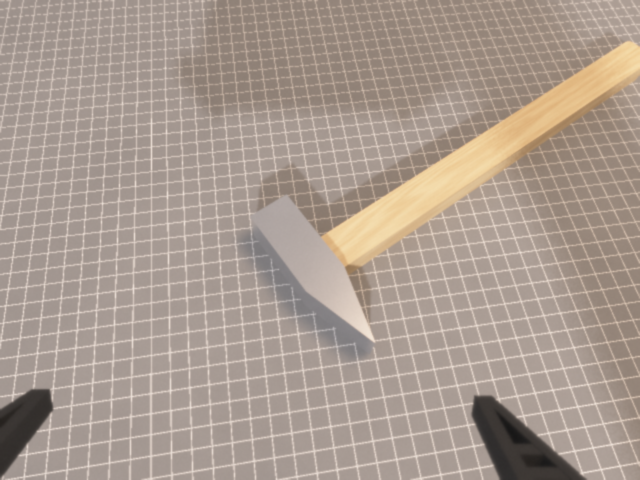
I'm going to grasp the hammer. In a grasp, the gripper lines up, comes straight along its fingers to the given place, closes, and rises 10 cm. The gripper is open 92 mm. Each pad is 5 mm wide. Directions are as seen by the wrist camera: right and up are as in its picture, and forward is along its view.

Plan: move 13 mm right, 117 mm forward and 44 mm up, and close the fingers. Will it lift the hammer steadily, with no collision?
No

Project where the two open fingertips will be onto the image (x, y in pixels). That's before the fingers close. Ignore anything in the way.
(223, 220) and (420, 224)
